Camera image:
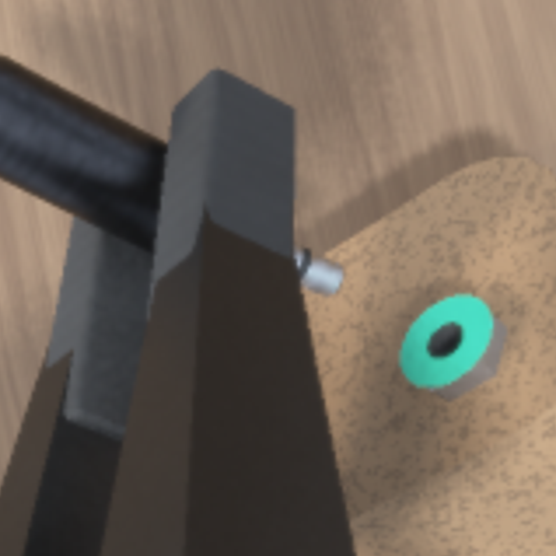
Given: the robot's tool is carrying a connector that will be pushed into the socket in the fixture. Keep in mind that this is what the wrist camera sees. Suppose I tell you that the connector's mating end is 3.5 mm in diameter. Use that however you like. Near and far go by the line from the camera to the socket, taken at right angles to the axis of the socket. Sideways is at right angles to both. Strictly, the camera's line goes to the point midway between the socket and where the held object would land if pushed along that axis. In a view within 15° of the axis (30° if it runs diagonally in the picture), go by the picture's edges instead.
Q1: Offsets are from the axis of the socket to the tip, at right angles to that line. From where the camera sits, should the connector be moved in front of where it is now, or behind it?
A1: in front
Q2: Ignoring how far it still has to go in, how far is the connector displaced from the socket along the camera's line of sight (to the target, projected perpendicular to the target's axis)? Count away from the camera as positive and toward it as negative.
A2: +10 mm
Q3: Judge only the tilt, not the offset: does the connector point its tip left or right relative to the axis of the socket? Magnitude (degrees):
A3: right, 15.1°
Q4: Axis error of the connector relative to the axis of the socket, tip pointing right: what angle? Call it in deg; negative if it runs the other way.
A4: 15.1
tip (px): (335, 281)
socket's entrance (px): (445, 340)
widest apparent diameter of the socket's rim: 43 px
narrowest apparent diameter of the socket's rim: 29 px
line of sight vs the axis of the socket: 46.7°
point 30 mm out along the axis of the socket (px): (238, 150)
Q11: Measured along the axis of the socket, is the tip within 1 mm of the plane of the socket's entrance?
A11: no
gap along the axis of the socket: 6 mm
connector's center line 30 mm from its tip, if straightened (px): (123, 85)
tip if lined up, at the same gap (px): (407, 306)
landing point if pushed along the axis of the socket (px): (373, 315)
